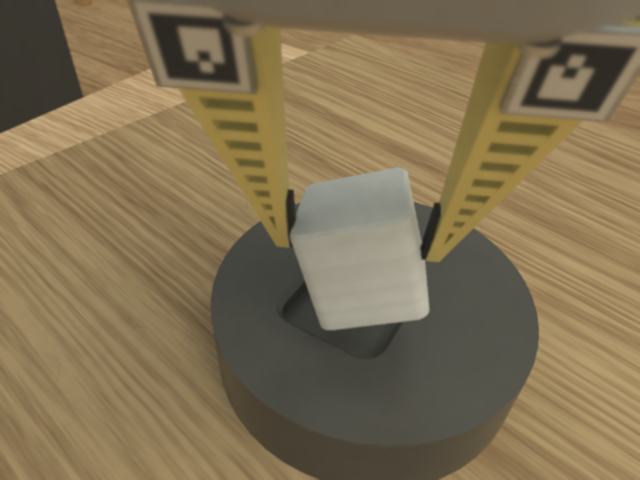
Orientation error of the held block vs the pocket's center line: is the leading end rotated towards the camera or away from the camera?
towards
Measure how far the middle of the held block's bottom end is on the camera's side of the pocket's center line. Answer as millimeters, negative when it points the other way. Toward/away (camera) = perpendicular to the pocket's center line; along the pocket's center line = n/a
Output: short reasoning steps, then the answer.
Leading end at x=375, y=292, pocket at x=348, y=298
Gap along the axis ≈ 16.0 mm
Pushed straight in, it lands at x=370, y=326
Its miss has a component of 24.9 px towards the camera
Scale that way ≈ 2.38 px/mm
Offset = 24.9 / 2.38 = 10.5 mm
Answer: 10.5
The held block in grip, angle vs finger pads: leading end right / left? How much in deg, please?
18° right
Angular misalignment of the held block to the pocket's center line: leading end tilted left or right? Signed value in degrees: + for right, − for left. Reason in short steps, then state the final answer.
Leading end at x=375, y=292
30 mm back along its center line: x=352, y=204
If it were straight, that would be at x=387, y=213
The difference has a component of 36.7 px left
At about 3.87 px/mm, that's 36.7 / 3.87 = 9.5 mm
Its upper end leans asin(9.5 / 30) = 18° that way, so its leading end points right
Answer: 18
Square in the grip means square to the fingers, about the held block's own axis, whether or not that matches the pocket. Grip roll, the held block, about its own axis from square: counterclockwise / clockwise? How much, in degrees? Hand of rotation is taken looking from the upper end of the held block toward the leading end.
1° clockwise
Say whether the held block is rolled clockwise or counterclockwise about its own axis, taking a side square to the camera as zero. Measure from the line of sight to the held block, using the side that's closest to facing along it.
clockwise
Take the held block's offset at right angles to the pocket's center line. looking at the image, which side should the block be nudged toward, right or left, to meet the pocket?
left
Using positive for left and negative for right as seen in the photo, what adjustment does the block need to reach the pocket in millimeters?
+7.9 mm
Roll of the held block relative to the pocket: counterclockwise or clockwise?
counterclockwise
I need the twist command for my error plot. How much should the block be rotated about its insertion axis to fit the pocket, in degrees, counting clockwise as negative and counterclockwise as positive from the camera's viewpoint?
-25°
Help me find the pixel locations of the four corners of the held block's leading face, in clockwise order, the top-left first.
x=333, y=270, x=421, y=257, x=426, y=318, x=323, y=331
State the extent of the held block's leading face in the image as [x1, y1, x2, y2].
[323, 257, 426, 331]
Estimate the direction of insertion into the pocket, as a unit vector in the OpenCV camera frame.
[-0.03, 0.74, 0.67]
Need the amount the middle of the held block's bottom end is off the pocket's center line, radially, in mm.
13.1
